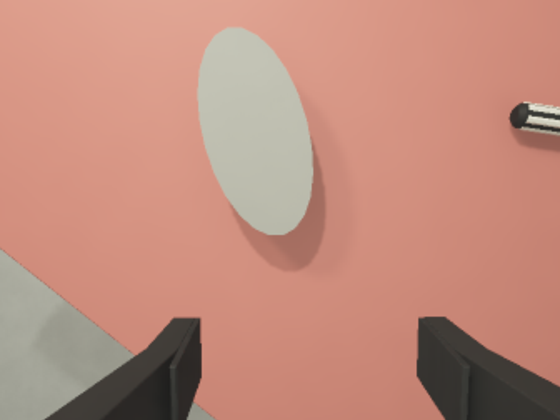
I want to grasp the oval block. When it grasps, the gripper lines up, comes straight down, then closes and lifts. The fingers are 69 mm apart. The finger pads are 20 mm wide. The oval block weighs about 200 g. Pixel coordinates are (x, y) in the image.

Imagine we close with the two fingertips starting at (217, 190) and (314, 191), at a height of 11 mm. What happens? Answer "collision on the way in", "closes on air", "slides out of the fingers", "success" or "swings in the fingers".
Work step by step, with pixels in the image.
Way in: clear.
The fingers overlap it by 19 mm from their tips.
Width at the pads: 63 mm
Once gripped, the pads press on it about 15° from head-on.
Weight: about 200 g
Center of mass: (256, 135), 39 mm horizontally from the middle of where it's gripped
The pads can hold that.
Answer: success
